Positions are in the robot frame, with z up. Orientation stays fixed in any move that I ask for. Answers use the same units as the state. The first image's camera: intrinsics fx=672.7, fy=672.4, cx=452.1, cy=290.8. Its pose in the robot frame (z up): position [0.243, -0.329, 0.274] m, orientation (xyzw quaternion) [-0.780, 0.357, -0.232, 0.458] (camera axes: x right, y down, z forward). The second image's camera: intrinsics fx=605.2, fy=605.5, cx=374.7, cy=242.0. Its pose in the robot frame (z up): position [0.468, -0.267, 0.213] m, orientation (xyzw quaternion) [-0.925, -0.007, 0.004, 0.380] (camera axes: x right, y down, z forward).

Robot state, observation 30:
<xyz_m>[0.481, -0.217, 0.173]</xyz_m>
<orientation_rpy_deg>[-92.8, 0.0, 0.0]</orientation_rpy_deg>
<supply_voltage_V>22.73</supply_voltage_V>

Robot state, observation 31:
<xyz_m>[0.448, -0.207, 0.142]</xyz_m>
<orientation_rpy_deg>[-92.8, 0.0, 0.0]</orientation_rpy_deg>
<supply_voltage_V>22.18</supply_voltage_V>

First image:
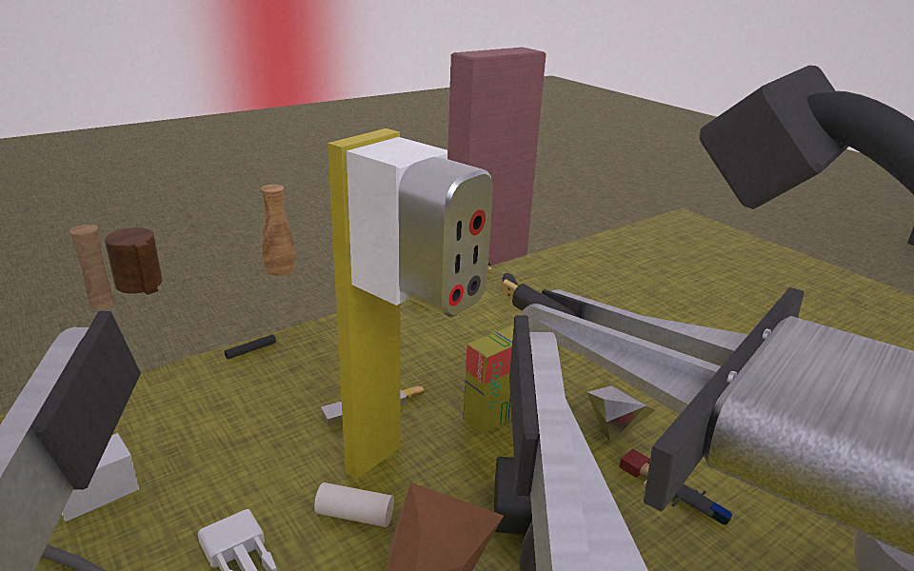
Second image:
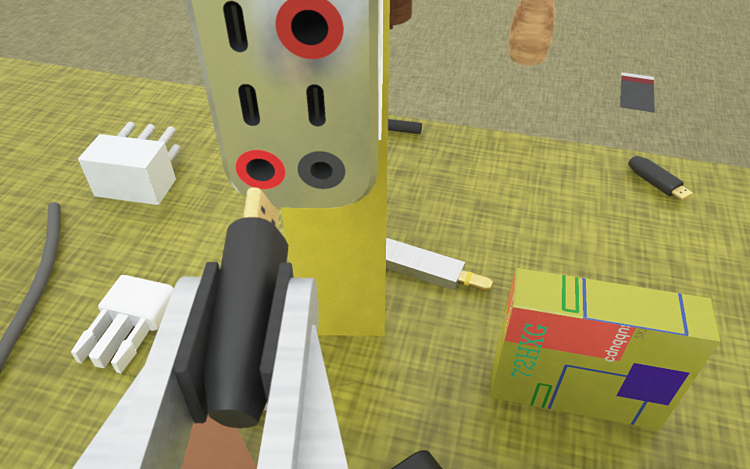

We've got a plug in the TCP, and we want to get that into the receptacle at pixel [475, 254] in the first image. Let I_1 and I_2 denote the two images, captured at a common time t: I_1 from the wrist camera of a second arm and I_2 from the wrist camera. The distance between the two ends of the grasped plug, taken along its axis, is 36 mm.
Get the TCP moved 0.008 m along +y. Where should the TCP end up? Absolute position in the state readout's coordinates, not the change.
[0.448, -0.199, 0.142]

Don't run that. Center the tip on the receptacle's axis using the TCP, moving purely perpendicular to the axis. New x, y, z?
[0.455, -0.207, 0.147]

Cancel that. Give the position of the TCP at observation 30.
[0.481, -0.217, 0.173]
